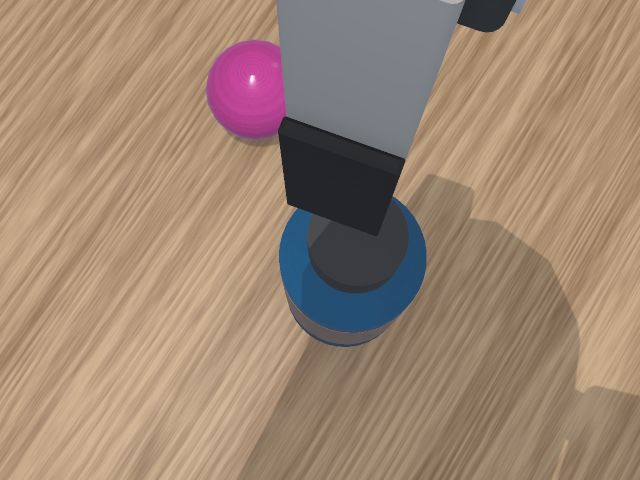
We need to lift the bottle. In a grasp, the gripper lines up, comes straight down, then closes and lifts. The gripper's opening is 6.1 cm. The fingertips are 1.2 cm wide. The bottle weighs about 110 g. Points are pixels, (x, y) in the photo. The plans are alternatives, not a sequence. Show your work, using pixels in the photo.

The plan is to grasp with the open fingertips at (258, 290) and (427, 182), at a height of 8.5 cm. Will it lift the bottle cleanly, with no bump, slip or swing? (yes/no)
Way in: clear.
The fingers overlap it by 2.2 cm from their tips.
Width at the pads: 3.2 cm
Once gripped, the pads press on it about 30° from head-on.
Weight: about 110 g
Center of mass: (349, 270), 0.5 cm horizontally from the middle of where it's gripped
The pads can hold that.
Answer: yes

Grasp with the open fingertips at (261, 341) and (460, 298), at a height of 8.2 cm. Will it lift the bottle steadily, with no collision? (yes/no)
Way in: clear.
The fingers overlap it by 0.6 cm from their tips.
They meet a corner or a slope.
That's too steep for friction to hold.
Answer: no

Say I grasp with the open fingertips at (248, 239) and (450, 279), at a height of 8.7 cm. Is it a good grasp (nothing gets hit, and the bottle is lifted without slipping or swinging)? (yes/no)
Way in: clear.
The fingers overlap it by 2.0 cm from their tips.
Width at the pads: 2.9 cm
Once gripped, the pads press on it about 30° from head-on.
Weight: about 110 g
Center of mass: (349, 270), 0.3 cm horizontally from the middle of where it's gripped
The pads can hold that.
Answer: yes
